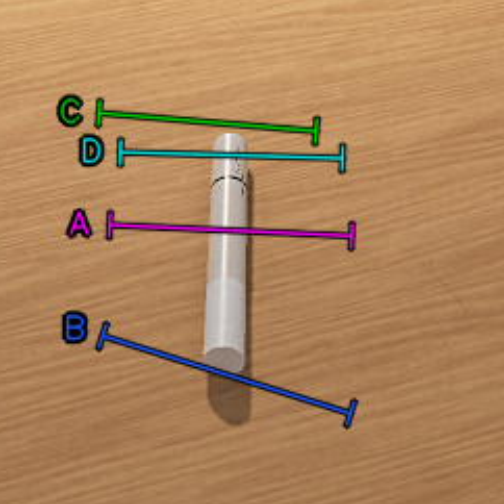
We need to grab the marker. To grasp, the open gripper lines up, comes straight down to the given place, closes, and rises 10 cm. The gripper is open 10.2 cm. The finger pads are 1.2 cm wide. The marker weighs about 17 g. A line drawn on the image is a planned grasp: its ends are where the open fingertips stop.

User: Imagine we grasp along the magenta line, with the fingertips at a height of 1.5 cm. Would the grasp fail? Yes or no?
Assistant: Yes
